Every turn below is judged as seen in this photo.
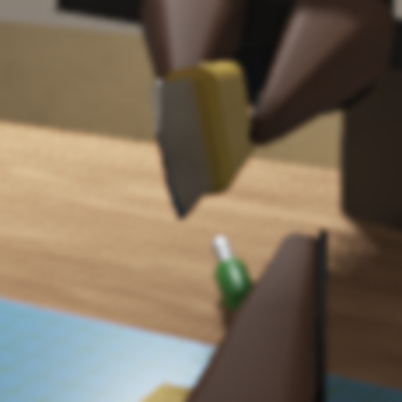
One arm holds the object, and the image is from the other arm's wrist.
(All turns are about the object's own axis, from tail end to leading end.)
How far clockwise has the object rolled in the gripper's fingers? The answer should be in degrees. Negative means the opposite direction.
-19
